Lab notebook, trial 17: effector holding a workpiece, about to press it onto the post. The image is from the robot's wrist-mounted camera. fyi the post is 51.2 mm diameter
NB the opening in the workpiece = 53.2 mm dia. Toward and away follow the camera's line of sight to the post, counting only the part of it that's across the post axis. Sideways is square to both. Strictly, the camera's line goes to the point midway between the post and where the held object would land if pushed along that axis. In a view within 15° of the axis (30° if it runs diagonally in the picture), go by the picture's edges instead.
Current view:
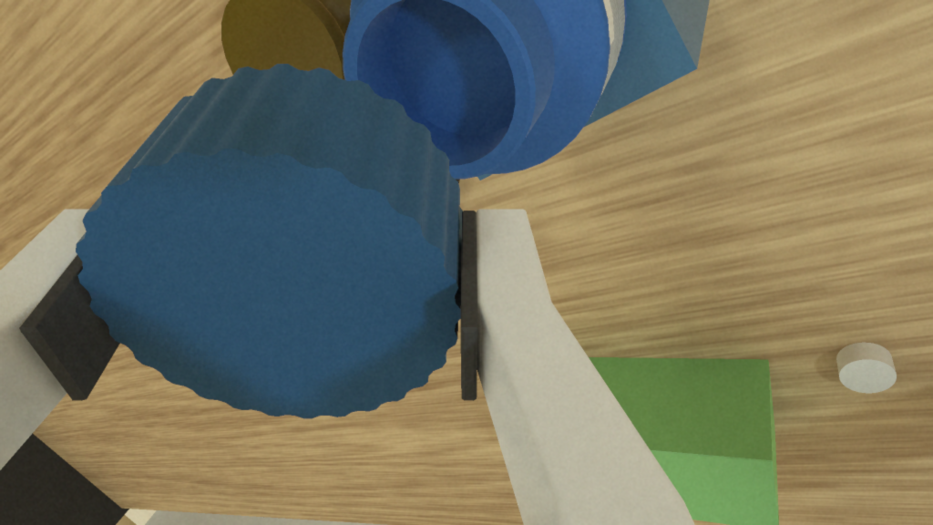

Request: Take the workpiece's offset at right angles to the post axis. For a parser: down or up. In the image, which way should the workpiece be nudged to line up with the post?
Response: up

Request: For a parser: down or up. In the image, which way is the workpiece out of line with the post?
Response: down

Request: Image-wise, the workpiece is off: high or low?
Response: Low

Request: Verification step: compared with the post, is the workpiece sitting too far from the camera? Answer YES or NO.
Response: YES

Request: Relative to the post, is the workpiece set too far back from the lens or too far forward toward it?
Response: Too far back from the lens, 5.9 mm.

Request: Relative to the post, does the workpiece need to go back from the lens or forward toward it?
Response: Forward toward the lens, 5.9 mm.

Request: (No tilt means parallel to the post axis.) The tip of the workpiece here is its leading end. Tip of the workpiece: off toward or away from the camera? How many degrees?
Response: Away, 13°

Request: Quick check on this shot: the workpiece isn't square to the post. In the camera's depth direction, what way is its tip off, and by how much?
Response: Away from the camera, 13°

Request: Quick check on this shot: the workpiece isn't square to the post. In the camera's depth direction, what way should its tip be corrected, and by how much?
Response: Toward the camera, 13°

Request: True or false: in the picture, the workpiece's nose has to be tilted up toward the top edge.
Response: False

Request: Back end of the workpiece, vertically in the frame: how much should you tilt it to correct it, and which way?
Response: 16°, up
